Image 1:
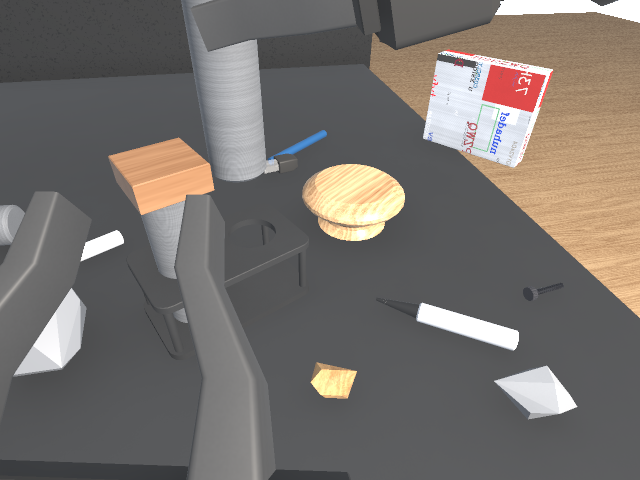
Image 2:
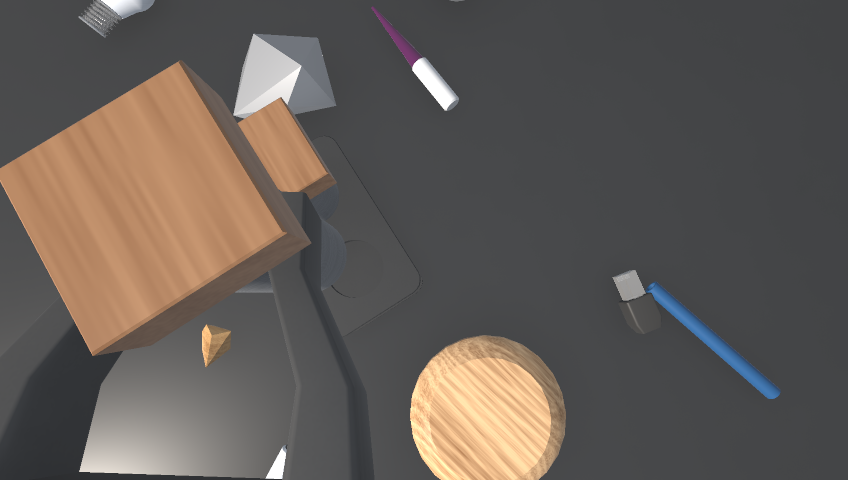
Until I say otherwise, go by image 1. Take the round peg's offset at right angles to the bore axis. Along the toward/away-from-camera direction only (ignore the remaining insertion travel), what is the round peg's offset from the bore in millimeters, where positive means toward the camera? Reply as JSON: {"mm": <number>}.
{"mm": 8.6}
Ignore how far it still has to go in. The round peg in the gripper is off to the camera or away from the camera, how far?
To the camera, 8.6 mm.
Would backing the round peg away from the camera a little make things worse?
No
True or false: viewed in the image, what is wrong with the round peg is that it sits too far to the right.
False
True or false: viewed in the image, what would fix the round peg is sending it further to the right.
True
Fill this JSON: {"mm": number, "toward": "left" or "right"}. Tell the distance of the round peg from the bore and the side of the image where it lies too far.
{"mm": 3.0, "toward": "left"}
